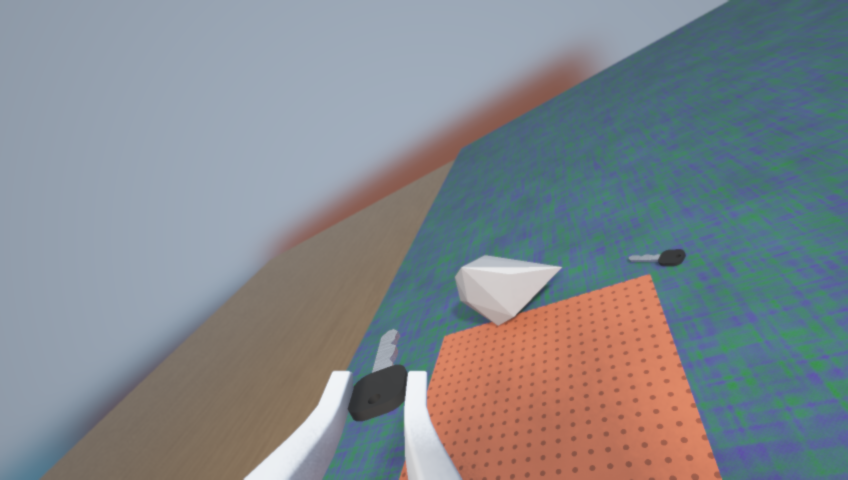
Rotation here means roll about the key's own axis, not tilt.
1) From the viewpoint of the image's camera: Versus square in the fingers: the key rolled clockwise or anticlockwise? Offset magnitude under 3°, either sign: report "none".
Anticlockwise
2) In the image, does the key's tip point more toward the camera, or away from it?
Away
